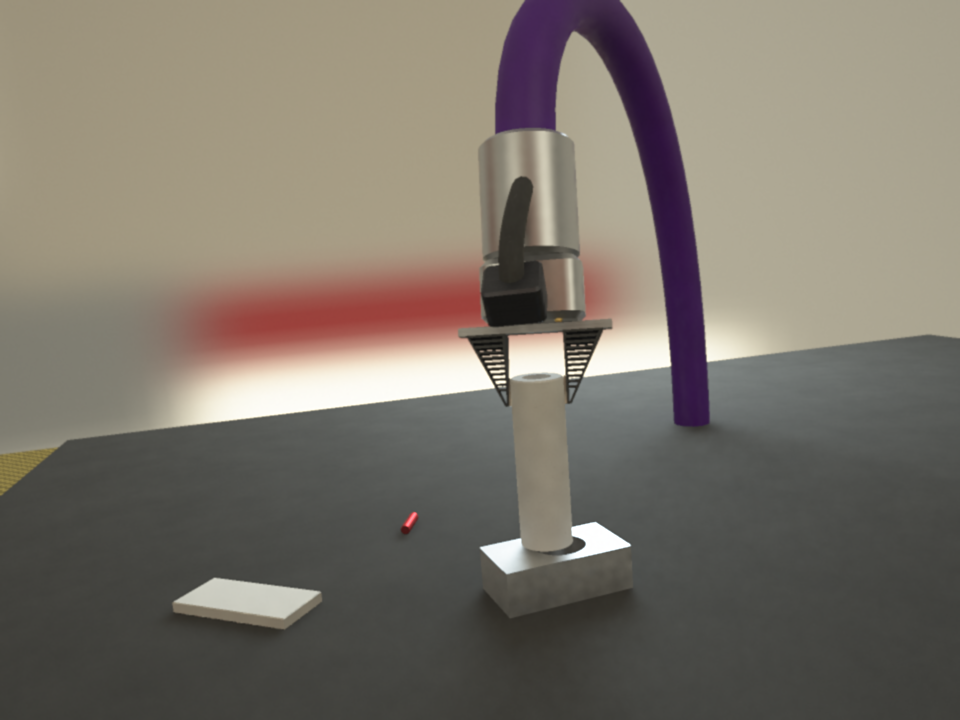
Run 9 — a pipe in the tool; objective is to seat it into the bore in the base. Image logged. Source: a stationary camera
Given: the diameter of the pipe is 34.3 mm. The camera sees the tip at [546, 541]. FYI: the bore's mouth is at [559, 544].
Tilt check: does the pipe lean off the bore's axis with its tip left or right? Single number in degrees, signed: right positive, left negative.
0
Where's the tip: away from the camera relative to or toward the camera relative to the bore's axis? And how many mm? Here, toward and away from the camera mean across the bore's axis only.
away, 4 mm
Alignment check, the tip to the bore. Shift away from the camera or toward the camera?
toward
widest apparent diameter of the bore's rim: 54 px
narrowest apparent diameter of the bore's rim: 20 px
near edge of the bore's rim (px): [560, 555]
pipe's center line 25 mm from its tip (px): [544, 505]
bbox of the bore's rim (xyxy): [532, 534, 586, 555]
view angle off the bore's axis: 68°
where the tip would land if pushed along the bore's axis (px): [547, 543]
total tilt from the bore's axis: 0°
